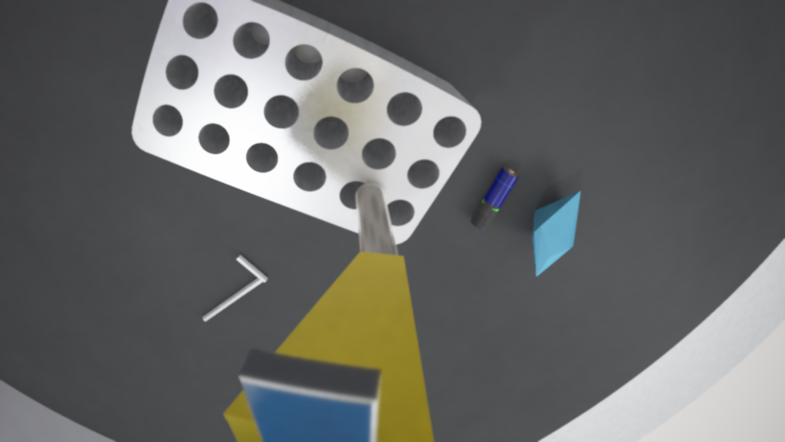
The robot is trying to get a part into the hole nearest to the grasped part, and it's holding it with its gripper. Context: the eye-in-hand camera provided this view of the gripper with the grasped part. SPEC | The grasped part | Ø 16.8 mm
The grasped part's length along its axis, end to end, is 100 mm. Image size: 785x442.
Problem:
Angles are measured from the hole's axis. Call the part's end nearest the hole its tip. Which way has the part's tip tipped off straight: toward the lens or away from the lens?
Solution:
Away from the lens, by 2°.

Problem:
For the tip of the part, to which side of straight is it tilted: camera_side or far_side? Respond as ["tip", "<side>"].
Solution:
["tip", "far_side"]
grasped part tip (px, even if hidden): (370, 195)
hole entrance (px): (355, 195)
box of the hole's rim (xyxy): [339, 181, 372, 209]
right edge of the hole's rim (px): (372, 193)
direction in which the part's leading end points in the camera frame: [-0.11, -0.52, 0.85]
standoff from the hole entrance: 0.4 mm
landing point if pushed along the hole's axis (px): (369, 194)
